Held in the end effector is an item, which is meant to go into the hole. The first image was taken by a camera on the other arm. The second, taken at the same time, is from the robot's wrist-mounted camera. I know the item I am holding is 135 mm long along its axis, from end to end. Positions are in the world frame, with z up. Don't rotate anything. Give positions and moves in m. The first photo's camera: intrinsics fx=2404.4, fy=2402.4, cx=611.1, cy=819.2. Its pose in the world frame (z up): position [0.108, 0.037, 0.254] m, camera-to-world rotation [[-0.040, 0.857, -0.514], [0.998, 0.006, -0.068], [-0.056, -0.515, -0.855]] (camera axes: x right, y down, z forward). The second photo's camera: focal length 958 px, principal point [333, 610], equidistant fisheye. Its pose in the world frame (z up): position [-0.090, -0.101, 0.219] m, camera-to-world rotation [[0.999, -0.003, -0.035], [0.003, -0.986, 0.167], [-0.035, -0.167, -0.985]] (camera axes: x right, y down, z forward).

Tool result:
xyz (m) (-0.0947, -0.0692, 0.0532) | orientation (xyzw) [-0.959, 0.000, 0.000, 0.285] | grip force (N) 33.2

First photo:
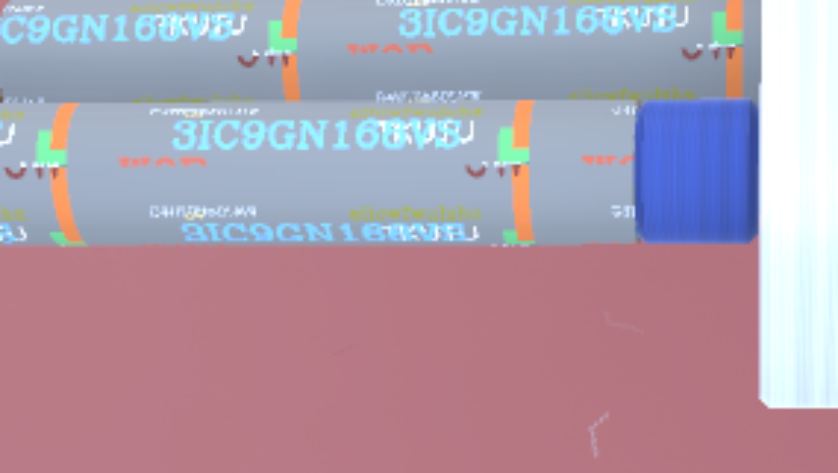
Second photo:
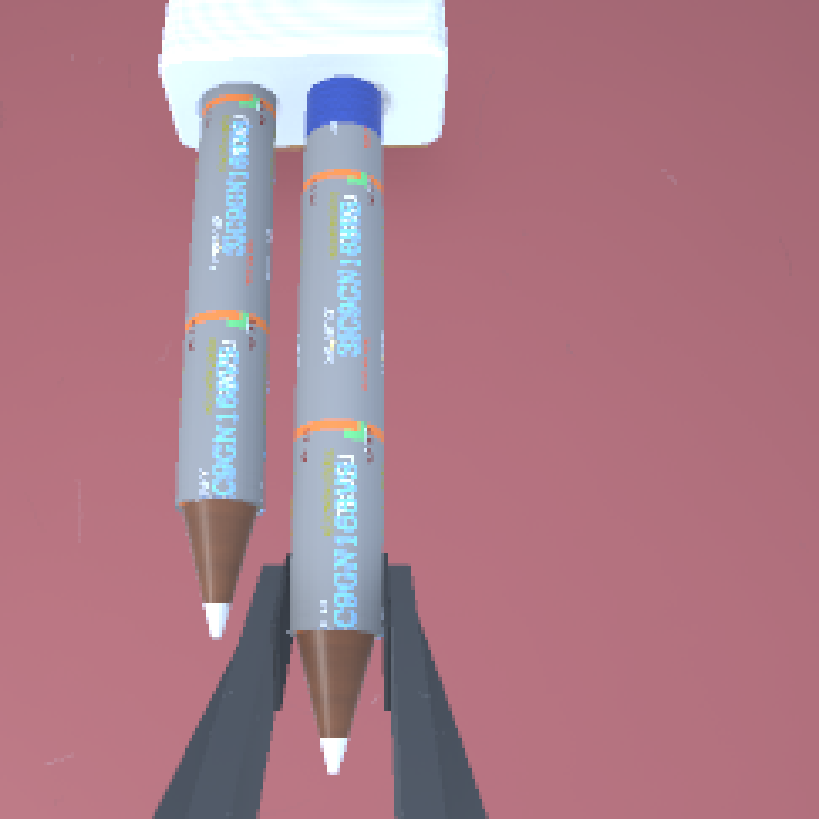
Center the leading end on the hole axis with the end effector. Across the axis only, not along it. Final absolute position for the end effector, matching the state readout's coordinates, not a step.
(-0.0931, -0.0692, 0.0499)
